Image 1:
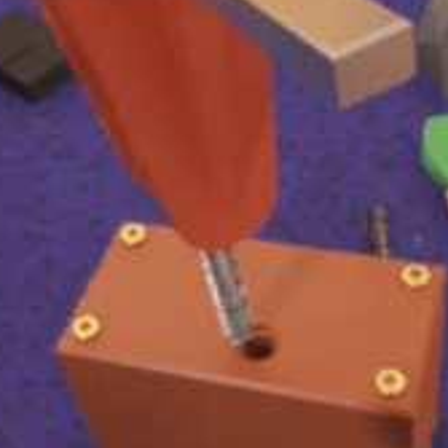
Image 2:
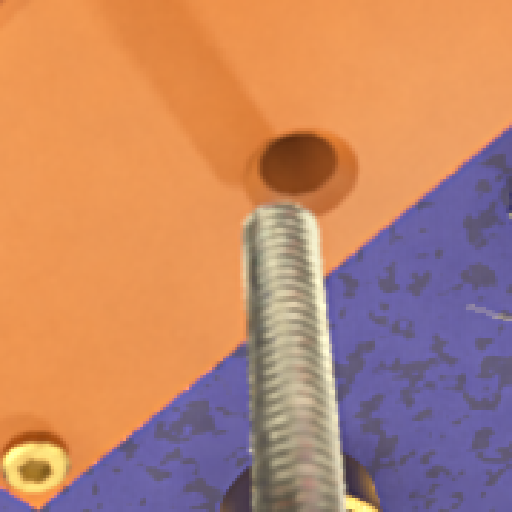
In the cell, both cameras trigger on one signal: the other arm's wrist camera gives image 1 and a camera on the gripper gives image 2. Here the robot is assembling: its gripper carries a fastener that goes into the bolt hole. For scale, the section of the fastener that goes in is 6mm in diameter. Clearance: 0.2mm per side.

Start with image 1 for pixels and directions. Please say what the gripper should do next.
Tilt the fastener's tail end 3 degrees right and 6 degrees toward the camera, pivoting on its tip. Move the fastener 3.1 mm right and 1.1 mm toward the camera. Then guide it straight in.
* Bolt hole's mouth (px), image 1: (257, 343)
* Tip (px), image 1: (239, 332)
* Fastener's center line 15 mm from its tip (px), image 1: (223, 276)
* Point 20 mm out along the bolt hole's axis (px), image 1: (245, 276)
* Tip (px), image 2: (279, 228)
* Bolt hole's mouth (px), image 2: (301, 175)
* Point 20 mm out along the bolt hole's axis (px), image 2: (353, 360)
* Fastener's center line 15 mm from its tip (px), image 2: (290, 374)
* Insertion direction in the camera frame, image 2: [-0.10, -0.45, 0.89]
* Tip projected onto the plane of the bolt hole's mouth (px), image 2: (273, 203)
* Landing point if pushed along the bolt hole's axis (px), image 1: (241, 341)

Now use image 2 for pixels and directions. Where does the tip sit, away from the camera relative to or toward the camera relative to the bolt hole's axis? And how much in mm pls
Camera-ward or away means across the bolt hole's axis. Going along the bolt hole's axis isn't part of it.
Away, 2.0 mm

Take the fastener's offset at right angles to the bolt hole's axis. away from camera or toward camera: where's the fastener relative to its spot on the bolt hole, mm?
away from camera, 2.0 mm
